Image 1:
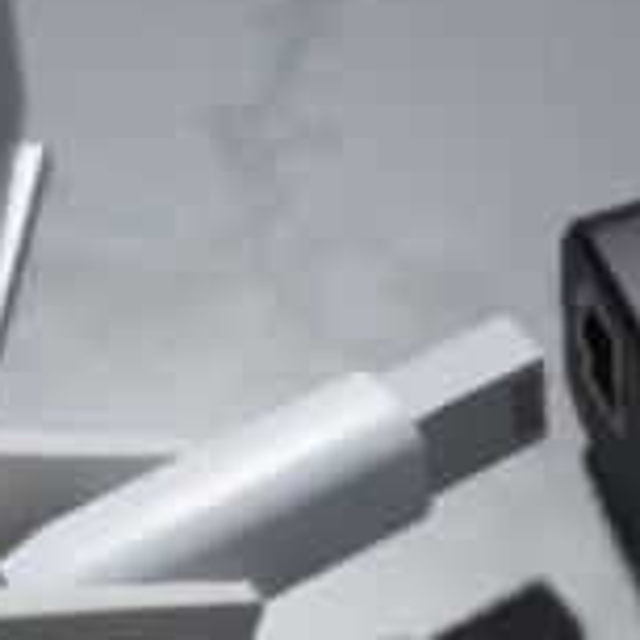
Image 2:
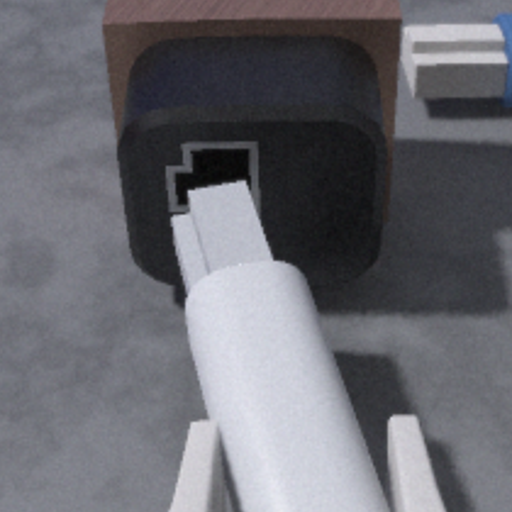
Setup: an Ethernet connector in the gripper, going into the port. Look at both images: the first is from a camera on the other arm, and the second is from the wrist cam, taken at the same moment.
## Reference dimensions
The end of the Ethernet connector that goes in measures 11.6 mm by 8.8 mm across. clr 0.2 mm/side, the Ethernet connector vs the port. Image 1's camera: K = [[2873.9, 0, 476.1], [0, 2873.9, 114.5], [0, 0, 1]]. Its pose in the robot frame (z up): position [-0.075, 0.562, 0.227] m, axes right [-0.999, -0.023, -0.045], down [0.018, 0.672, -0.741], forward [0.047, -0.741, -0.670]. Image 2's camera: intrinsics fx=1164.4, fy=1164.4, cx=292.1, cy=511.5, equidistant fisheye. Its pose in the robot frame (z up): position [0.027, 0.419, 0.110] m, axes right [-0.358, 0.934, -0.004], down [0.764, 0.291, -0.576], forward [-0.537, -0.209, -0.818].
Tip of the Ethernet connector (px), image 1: [528, 375]
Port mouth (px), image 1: [602, 359]
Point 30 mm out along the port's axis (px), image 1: [310, 449]
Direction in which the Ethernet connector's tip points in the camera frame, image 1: [0.84, -0.39, 0.39]
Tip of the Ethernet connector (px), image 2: [219, 223]
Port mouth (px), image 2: [222, 187]
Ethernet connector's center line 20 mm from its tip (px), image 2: [256, 342]
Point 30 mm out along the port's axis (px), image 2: [214, 369]
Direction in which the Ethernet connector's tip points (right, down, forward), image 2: [-0.23, -0.79, 0.57]
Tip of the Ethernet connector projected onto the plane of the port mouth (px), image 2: [221, 181]
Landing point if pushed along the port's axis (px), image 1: [602, 352]

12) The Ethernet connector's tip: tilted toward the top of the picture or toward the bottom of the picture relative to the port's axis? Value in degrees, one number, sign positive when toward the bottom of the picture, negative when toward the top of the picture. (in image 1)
-9

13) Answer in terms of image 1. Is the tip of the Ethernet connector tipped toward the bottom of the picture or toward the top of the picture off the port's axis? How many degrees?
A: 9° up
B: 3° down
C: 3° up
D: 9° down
A

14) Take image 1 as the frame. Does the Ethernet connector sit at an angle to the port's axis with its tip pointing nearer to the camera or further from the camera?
Further

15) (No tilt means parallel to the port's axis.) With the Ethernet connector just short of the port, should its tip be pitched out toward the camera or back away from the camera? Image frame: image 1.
Out toward the camera

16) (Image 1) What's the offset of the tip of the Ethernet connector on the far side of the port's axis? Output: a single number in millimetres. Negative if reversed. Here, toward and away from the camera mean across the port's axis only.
-0.7

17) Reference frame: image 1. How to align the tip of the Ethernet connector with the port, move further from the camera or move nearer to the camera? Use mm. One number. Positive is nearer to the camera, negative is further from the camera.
-0.7
